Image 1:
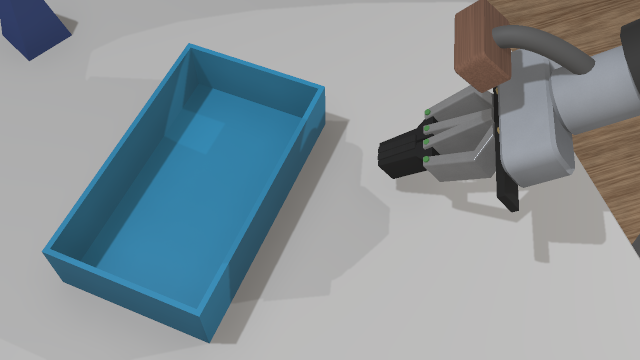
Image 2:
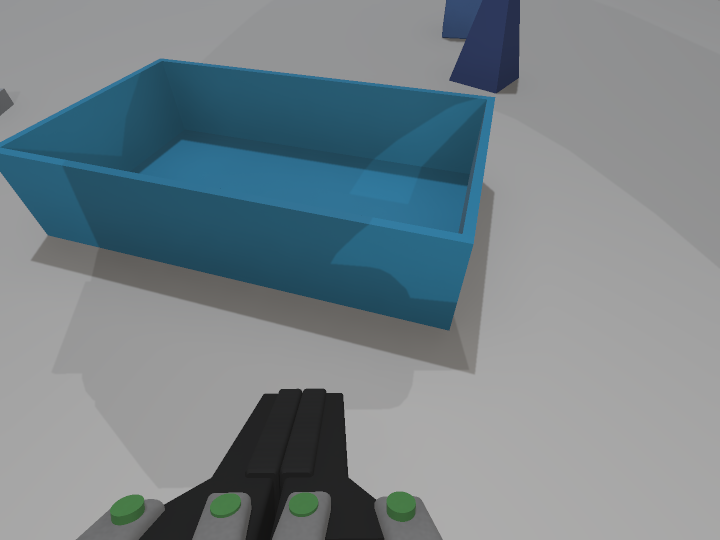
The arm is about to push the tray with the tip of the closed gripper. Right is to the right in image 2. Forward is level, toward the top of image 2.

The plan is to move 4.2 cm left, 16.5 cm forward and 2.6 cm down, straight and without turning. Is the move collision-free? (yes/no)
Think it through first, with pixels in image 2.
Path of the gripper's tip: (304, 429) to (265, 174)
Height above the table: 2.8 cm to 0.3 cm
After 6.7 cm, a finger hits the tray at (305, 253).
Answer: no
